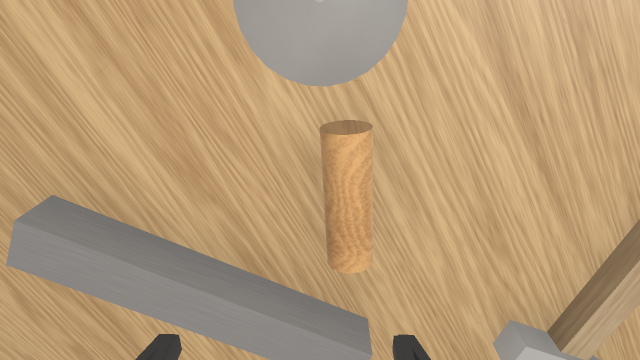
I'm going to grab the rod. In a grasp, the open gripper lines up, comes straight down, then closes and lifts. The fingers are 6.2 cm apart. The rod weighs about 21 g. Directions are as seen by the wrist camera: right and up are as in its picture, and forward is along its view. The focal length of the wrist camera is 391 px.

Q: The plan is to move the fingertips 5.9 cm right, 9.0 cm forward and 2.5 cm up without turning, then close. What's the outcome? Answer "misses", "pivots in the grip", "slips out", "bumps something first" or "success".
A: bumps something first

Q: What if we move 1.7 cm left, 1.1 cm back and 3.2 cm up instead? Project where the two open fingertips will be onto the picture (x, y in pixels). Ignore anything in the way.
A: [101, 238] and [335, 238]

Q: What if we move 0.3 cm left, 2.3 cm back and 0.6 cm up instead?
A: [134, 356] and [400, 358]

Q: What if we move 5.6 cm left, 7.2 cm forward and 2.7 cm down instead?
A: [117, 336] and [247, 336]

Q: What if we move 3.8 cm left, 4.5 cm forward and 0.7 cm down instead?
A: [127, 313] and [279, 313]

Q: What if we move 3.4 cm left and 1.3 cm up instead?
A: [64, 296] and [274, 296]

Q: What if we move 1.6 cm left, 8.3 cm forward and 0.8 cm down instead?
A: [206, 289] and [329, 289]

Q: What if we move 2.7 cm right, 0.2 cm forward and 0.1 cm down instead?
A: [274, 342] and [483, 343]
